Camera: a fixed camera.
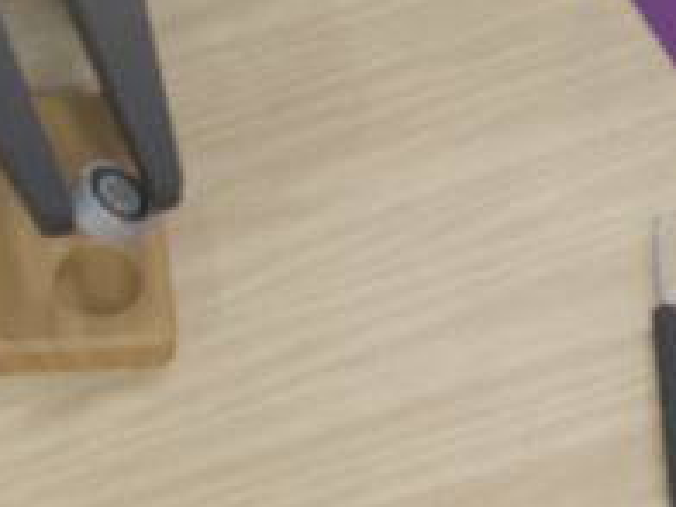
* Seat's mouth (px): [98, 278]
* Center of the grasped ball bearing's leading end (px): [103, 212]
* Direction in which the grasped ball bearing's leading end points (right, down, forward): [-0.48, 0.59, 0.65]
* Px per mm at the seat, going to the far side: 4.2
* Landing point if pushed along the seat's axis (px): [100, 267]
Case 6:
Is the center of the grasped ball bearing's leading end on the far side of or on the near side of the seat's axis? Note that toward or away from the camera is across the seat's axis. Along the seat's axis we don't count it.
Far side
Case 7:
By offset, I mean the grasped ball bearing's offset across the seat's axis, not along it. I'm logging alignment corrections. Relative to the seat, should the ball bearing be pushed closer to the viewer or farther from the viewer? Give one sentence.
It should be pushed closer to the viewer.
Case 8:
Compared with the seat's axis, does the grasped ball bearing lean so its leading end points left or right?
Left
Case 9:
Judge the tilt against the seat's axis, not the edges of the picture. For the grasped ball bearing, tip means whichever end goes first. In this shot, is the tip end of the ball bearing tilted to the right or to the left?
It's tilted to the left.
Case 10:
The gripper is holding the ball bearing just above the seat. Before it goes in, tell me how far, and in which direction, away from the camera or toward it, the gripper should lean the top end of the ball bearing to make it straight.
12 degrees, toward the camera
